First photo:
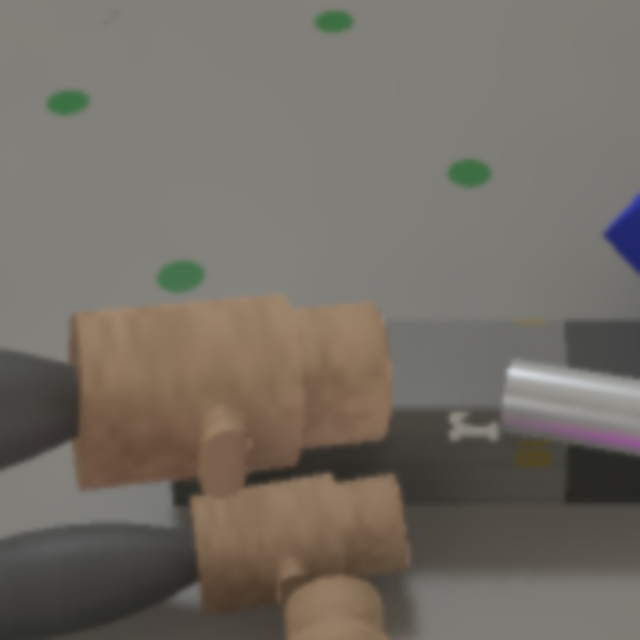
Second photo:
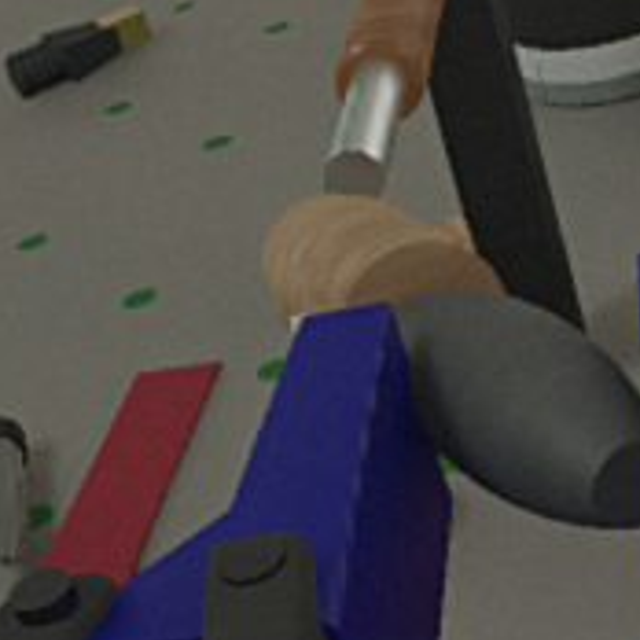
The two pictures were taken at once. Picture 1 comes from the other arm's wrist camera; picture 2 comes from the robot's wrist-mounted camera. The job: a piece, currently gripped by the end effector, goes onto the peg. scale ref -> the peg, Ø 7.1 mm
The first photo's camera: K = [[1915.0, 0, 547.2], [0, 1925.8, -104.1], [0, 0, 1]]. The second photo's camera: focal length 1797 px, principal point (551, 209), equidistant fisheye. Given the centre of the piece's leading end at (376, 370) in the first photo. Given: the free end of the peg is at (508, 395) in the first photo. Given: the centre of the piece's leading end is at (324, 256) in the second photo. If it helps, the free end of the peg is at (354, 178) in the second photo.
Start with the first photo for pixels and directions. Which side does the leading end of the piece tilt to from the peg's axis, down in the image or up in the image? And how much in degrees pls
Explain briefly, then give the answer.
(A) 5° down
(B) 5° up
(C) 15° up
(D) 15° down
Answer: Leading end at (376, 370)
30 mm back along its center line: (78, 400)
If it were straight, that would be at (102, 323)
The difference has a component of 77.4 px down in the image
At about 10.25 px/mm, that's 77.4 / 10.25 = 7.6 mm
Its back end leans asin(7.6 / 30) = 15° that way, so its leading end points up in the image
Final answer: C

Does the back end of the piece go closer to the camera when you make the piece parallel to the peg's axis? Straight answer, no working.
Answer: no

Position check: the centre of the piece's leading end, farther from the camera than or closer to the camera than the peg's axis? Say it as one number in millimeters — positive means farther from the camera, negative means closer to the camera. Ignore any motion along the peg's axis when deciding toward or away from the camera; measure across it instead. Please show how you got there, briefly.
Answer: The first photo: leading end at (376, 370), peg at (508, 395)
The second photo: leading end at (324, 256), peg at (354, 178)
Let g be the gap along the axis, d the offset away from the first photo's camera, and s the offset downward in the first photo
s ≈ -0.3 mm
In the first photo it looks 13.8 mm out along the axis: 0.99 g - 0.14 d = 13.8
In the second photo it looks 8.8 mm out along the axis: 0.45 g + 0.86 d + 0.25 s = 8.8
Solving: g = 14.3 mm, d = 2.8 mm
Final answer: 2.8
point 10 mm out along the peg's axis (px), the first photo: (412, 378)
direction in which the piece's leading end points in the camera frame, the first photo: [0.95, -0.02, 0.32]
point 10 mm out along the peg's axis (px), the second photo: (344, 218)
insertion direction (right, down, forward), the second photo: [0.02, -0.45, 0.89]
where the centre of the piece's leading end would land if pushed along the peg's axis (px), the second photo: (340, 196)
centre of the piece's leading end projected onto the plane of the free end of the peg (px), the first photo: (513, 392)

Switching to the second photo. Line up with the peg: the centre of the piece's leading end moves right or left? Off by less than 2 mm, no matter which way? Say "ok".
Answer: ok
